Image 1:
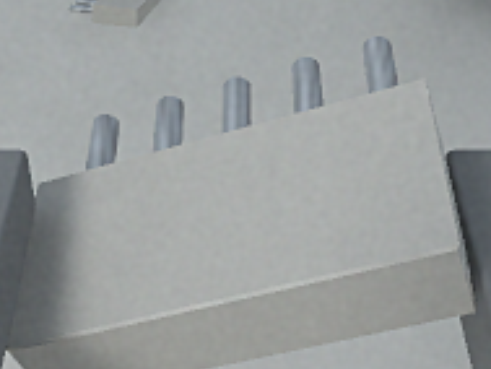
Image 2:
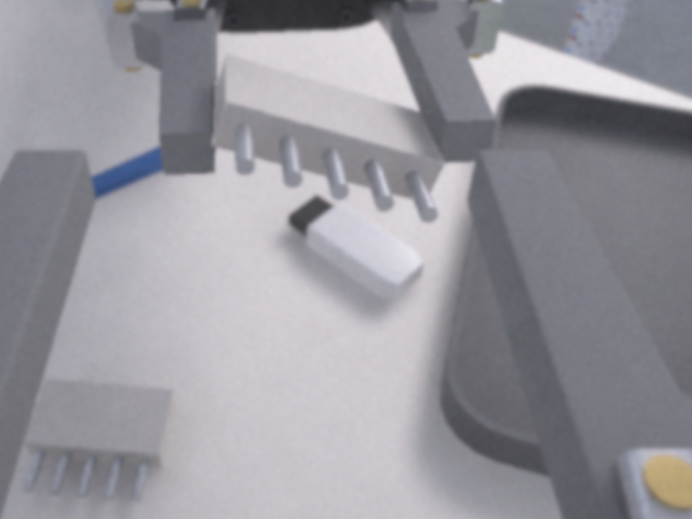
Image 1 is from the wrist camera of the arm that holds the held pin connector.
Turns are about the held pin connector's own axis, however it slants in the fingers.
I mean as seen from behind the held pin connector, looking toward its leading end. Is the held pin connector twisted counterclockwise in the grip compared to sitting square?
Yes
